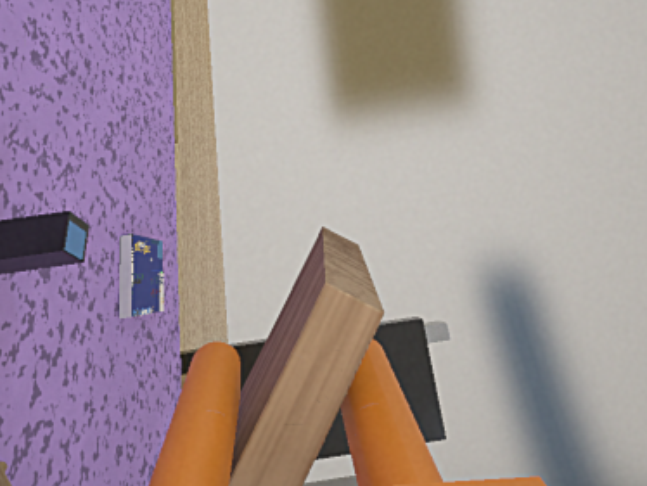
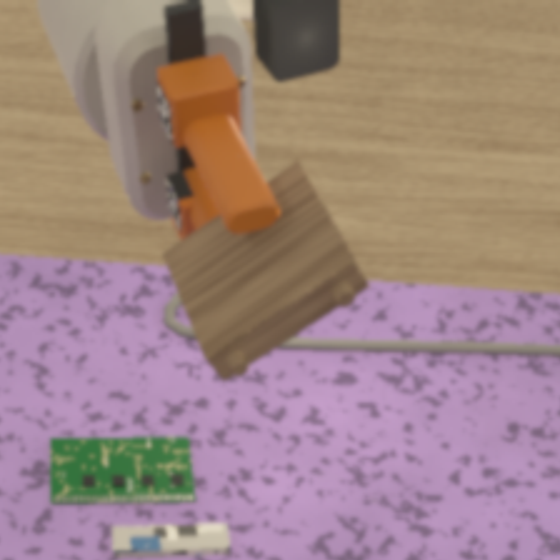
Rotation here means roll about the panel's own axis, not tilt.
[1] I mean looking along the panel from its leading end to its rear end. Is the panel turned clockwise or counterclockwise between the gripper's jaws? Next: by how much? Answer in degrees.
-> counterclockwise, 27 degrees
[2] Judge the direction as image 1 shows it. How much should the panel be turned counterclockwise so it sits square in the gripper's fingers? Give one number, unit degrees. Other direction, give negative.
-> 27
